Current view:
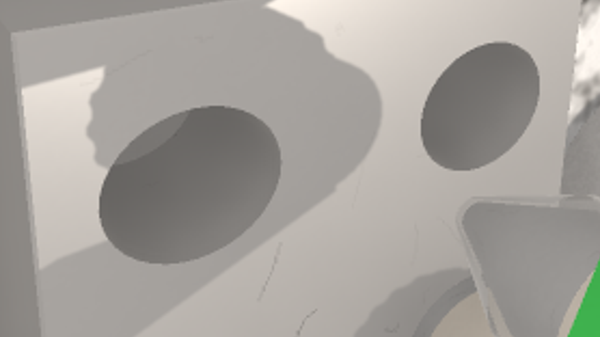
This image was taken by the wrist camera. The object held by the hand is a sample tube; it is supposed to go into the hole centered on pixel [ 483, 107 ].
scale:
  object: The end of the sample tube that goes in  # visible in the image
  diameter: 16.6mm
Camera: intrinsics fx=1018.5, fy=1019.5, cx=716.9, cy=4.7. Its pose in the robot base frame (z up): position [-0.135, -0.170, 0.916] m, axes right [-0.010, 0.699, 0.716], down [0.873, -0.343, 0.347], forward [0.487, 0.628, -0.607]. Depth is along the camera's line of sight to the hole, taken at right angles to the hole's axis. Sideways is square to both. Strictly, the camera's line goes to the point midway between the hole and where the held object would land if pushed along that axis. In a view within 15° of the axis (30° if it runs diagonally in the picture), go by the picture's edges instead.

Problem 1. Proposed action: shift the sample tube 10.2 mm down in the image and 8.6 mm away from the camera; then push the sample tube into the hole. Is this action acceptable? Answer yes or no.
No. That move goes the wrong way. Swing the sample tube's rear end 3 deg down in the image and 4 deg away from the camera, pivoting on its tip. Move the sample tube 10.2 mm up in the image and 8.6 mm away from the camera. Then push it straight in.
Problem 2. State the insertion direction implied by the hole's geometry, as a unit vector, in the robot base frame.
[0.00, 0.00, -1.00]
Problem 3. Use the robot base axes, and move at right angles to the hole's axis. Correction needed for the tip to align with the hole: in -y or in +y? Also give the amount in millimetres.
+y, 13.3 mm
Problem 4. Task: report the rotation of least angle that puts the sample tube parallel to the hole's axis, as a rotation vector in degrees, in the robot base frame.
[1, 5, 0]
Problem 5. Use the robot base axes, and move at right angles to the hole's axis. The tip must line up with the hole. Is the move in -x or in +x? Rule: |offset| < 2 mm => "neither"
neither
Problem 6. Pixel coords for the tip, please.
(472, 214)
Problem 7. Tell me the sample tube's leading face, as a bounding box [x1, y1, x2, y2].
[455, 196, 488, 233]
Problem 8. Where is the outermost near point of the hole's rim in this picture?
(442, 73)
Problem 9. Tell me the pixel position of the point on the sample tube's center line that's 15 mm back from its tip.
(560, 275)
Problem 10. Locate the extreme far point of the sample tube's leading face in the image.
(484, 222)
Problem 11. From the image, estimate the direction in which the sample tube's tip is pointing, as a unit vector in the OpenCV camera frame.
[-0.72, -0.26, 0.64]
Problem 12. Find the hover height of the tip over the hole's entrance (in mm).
17.7 mm
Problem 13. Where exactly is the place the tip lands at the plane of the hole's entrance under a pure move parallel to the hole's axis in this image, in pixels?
(386, 143)
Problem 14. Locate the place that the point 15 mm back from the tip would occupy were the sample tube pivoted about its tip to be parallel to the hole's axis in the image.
(560, 287)
